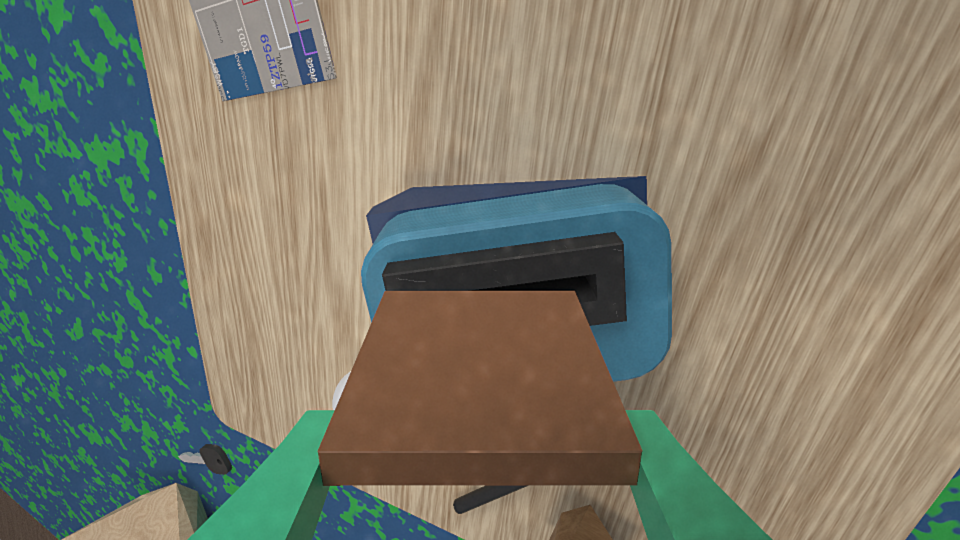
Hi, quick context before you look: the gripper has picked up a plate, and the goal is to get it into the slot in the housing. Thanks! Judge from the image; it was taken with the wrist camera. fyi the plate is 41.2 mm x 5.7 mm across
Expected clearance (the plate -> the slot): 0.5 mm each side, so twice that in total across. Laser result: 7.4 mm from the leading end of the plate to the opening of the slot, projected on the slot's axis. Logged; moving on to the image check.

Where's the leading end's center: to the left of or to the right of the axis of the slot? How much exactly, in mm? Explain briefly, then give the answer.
Leading end at (479, 302), slot at (506, 299)
Gap along the axis ≈ 7.4 mm
Pushed straight in, it lands at (479, 289)
Its miss has a component of 26.4 px to the left
Scale that way ≈ 4.28 px/mm
Offset = 26.4 / 4.28 = 6.2 mm
So: Left, 6.2 mm

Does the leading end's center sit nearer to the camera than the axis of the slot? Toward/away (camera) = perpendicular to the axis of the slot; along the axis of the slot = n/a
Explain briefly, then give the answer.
Leading end at (479, 302), slot at (506, 299)
Gap along the axis ≈ 7.4 mm
Pushed straight in, it lands at (479, 289)
Its miss has a component of 11.6 px nearer to the camera
Scale that way ≈ 3.9 px/mm
Offset = 11.6 / 3.9 = 3.0 mm
So: Yes

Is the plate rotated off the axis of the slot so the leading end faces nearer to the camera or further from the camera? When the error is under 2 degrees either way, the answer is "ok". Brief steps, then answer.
Leading end at (479, 302)
30 mm back along its center line: (479, 381)
If it were straight, that would be at (479, 380)
The difference has a component of 0.7 px further from the camera
At about 5.16 px/mm, that's 0.7 / 5.16 = 0.1 mm
Its tail end leans asin(0.1 / 30) = 0° that way
So: ok

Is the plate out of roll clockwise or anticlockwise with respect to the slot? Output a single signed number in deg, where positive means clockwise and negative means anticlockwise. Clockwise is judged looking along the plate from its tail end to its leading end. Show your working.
Across its leading end, its midline runs from (385, 302) to (573, 302)
Matched to the slot, that would run from (387, 314) to (573, 290)
So it's rolled about 8° clockwise
So: 8
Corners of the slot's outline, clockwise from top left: (415, 297), (596, 273), (597, 300), (420, 323)
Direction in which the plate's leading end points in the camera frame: [0.00, -0.37, 0.93]
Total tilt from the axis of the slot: 0 degrees
